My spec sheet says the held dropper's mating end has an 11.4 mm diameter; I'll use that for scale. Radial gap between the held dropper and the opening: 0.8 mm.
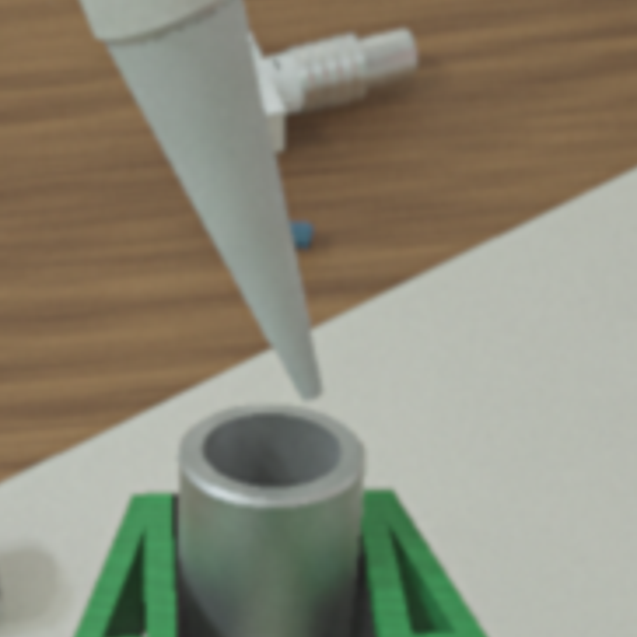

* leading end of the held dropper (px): (312, 394)
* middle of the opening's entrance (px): (271, 448)
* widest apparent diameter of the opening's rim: 141 px
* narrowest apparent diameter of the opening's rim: 75 px
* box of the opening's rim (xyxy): [201, 413, 342, 488]
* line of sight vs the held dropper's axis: 60°
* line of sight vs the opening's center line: 58°
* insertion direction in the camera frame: [0.02, 0.82, 0.58]
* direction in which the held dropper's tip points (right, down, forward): [0.36, 0.76, 0.54]
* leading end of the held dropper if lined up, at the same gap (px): (272, 426)
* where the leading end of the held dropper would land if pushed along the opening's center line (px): (310, 416)
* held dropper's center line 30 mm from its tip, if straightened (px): (330, 72)
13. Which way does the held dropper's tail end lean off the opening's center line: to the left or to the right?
left
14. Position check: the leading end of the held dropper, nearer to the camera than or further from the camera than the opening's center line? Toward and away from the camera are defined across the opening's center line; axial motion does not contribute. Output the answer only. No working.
further
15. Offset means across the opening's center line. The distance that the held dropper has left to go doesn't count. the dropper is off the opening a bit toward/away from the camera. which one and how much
away, 6.1 mm
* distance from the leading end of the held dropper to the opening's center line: 7.0 mm
